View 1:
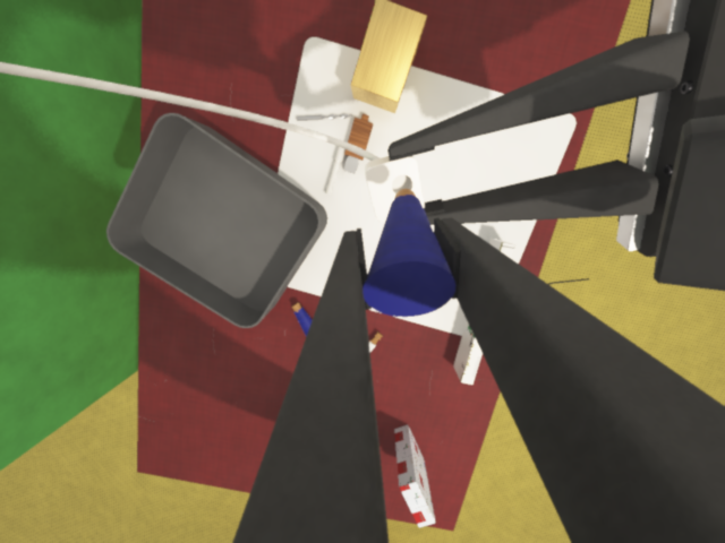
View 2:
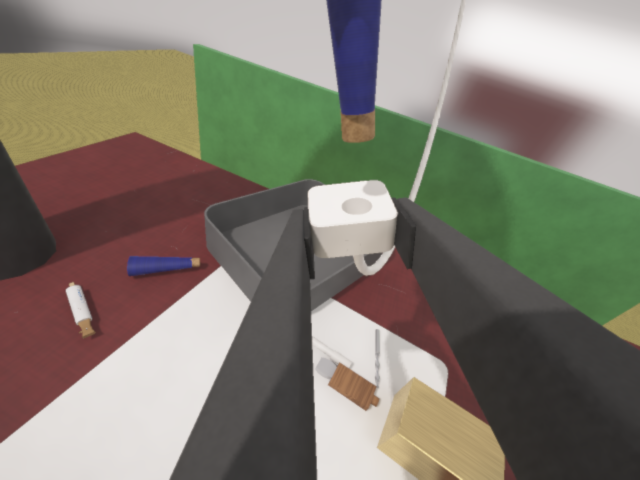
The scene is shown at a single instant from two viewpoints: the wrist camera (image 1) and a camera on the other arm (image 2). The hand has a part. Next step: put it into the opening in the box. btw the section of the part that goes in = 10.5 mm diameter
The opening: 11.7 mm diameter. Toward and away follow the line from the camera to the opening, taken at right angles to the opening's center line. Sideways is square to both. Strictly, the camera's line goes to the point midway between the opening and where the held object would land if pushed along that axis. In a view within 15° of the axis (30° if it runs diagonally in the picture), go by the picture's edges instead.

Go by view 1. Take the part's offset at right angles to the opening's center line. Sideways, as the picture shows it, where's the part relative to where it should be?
Too far left
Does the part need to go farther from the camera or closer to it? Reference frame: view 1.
Farther from the camera, by 1.2 mm.
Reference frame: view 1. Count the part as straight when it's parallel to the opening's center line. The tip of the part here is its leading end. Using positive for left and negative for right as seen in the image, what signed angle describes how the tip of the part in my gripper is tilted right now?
-8°
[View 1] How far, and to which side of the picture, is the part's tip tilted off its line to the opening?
8° to the right
